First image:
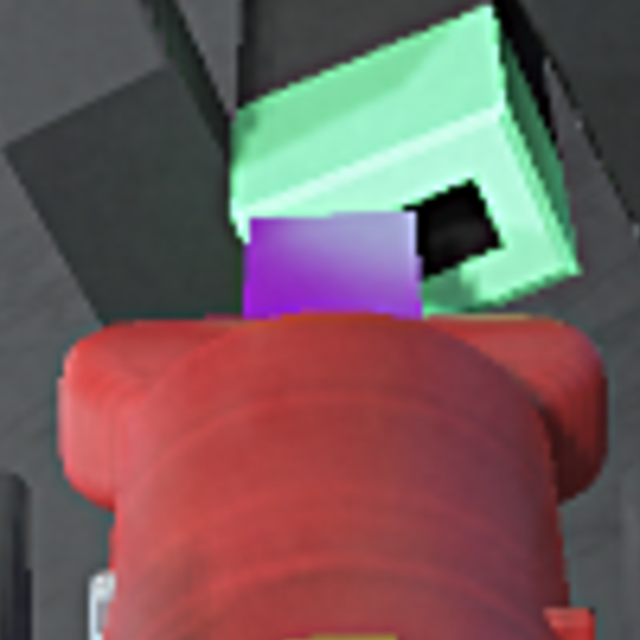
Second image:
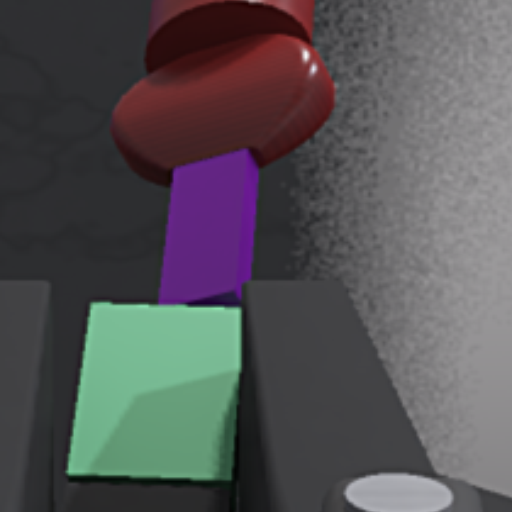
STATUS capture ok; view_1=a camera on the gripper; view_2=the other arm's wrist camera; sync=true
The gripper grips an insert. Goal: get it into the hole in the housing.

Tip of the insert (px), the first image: (331, 241)
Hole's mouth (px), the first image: (405, 246)
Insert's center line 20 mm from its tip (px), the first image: (334, 429)
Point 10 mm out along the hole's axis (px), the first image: (411, 335)
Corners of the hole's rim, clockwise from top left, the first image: (305, 245), (475, 176), (505, 247), (336, 316)
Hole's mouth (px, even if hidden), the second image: (170, 334)
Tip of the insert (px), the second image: (202, 309)
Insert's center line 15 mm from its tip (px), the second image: (218, 146)
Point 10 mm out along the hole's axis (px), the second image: (182, 222)
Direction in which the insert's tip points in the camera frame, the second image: [-0.09, 0.70, -0.71]
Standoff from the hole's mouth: 1.0 mm
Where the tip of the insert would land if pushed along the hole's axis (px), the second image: (201, 321)
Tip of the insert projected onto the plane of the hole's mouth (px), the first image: (331, 232)
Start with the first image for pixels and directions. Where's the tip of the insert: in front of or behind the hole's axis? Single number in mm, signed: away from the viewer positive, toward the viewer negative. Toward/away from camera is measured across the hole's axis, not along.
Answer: -0.6
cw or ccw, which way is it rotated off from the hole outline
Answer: cw
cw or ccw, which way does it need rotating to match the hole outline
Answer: ccw
